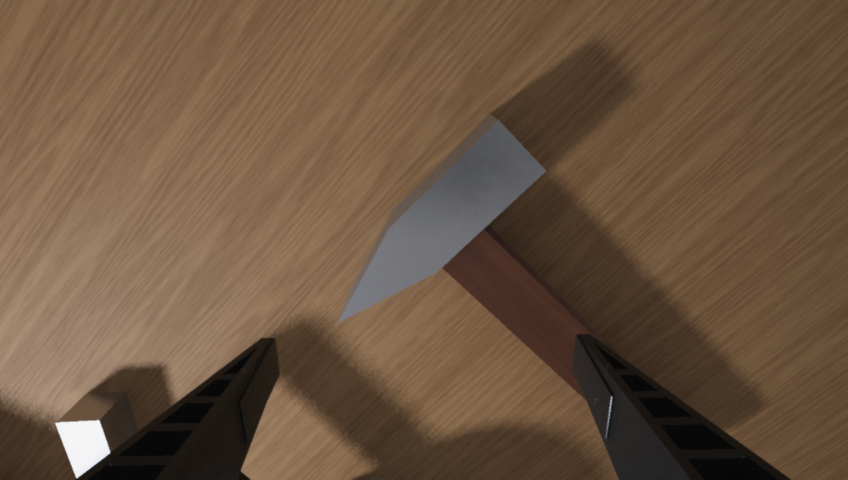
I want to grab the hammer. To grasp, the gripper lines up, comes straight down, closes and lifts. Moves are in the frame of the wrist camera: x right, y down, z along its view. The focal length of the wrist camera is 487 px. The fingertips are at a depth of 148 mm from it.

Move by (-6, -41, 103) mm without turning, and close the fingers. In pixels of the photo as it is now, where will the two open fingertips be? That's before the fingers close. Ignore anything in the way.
(327, 228) and (501, 226)

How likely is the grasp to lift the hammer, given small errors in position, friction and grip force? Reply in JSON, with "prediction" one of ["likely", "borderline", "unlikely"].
{"prediction": "borderline"}

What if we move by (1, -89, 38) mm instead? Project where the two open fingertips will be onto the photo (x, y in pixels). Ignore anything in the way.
(310, 98) and (546, 95)

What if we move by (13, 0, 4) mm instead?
(322, 353) and (610, 349)
